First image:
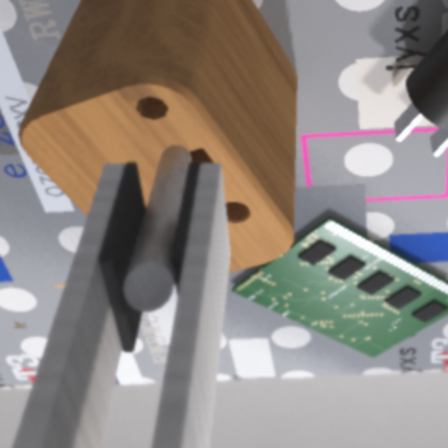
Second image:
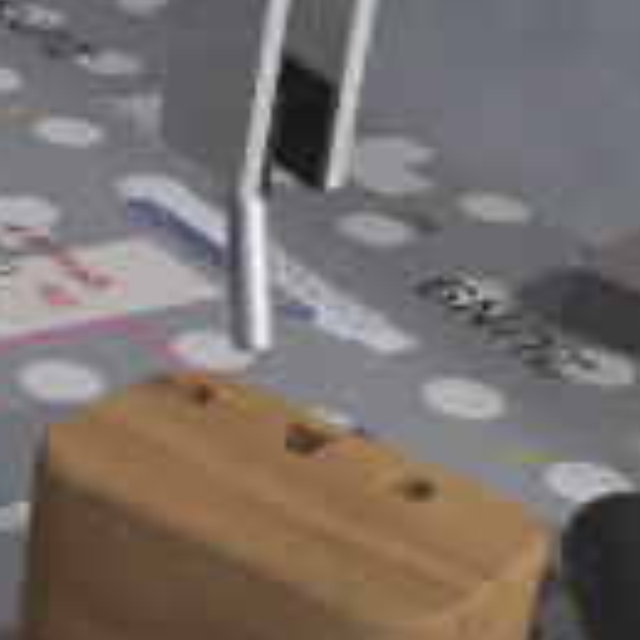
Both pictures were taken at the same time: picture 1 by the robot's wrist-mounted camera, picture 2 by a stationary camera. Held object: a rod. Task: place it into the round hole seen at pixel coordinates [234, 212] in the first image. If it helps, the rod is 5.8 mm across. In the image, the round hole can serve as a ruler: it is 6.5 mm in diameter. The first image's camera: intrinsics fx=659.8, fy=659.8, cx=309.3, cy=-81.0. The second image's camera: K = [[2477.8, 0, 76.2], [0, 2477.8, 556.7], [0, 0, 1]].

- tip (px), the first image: (175, 160)
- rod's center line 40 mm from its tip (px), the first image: (153, 264)
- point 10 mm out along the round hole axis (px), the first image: (229, 255)
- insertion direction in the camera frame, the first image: [0.00, -0.51, 0.86]
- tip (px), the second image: (253, 348)
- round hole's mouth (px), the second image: (408, 486)
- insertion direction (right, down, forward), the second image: [-0.11, 0.85, 0.52]
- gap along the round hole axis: 8.2 mm
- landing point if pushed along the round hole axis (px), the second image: (244, 402)
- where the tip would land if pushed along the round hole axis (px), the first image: (183, 126)
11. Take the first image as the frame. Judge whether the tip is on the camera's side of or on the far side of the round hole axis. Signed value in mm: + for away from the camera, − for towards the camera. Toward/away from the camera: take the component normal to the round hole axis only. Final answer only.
-24.8
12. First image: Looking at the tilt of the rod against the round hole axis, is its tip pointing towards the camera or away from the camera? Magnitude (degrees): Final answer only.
away, 33 degrees
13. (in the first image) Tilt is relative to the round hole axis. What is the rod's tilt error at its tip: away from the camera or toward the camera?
The tip is off by 33° away from the camera.
